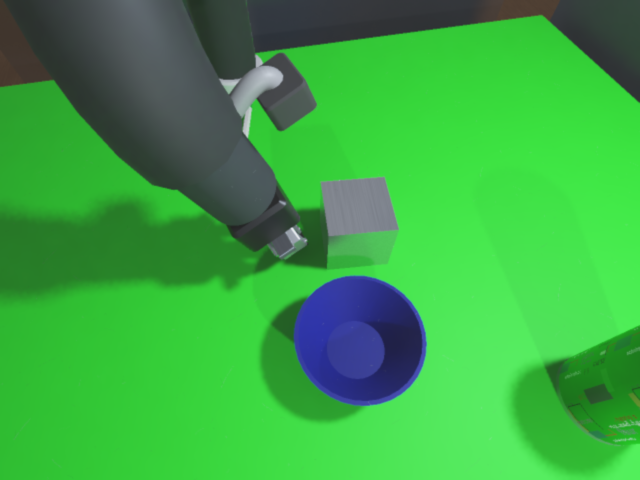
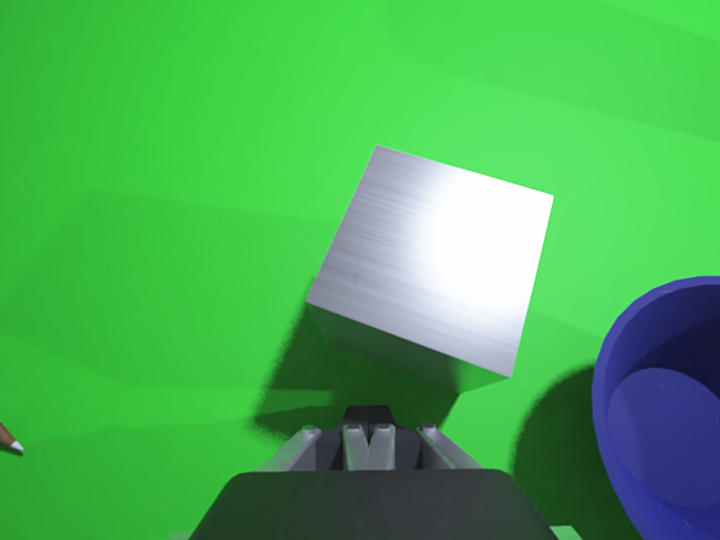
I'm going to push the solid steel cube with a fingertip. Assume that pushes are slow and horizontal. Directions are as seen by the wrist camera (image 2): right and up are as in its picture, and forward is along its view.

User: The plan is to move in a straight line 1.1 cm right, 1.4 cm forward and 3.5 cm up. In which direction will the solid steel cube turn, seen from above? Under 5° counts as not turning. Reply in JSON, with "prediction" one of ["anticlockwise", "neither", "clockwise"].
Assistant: {"prediction": "neither"}

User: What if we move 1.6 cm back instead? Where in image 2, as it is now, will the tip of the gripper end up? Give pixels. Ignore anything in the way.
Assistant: (369, 451)

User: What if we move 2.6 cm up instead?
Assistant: (368, 370)
